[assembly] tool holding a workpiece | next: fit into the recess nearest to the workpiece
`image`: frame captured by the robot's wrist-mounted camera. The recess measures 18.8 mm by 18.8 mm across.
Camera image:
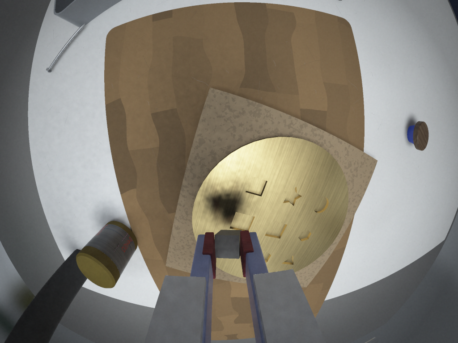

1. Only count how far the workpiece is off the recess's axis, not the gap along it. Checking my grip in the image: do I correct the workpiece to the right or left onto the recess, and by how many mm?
Right, 11.3 mm
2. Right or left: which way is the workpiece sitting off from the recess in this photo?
left
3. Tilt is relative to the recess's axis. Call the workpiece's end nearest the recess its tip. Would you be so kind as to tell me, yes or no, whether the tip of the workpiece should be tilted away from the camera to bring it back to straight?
No
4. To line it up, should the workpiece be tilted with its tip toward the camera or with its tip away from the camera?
Tilt it 26° with its tip toward the camera.
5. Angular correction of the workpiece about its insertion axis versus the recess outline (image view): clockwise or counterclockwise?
clockwise
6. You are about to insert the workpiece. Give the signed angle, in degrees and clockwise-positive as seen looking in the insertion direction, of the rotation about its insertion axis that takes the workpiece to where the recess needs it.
+20°
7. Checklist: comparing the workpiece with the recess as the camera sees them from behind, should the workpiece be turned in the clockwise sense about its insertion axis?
Yes
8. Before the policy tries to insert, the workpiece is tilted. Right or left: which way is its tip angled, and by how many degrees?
Right, 7 degrees
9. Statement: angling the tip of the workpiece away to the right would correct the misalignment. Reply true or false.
false
